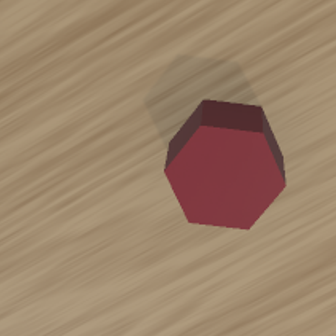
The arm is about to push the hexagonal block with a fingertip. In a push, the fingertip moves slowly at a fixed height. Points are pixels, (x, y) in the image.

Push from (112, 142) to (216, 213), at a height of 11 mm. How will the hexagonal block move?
It slides, and turns counterclockwise by about 60° (seen from above).
